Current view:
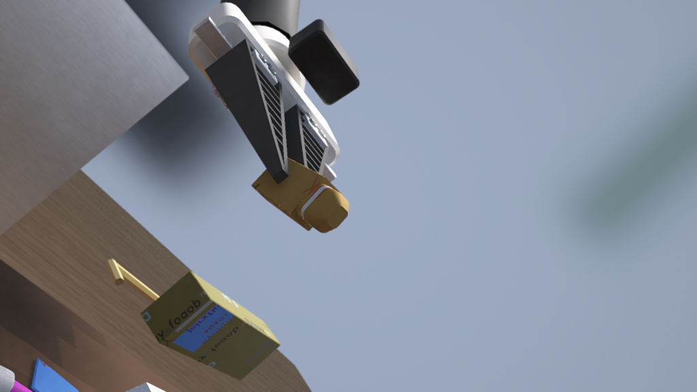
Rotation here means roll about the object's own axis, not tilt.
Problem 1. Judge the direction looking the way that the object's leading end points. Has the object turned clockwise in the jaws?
yes
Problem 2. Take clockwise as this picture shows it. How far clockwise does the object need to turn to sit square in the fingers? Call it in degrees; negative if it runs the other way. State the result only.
5
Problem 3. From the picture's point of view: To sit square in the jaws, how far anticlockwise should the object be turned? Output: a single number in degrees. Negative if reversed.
-5
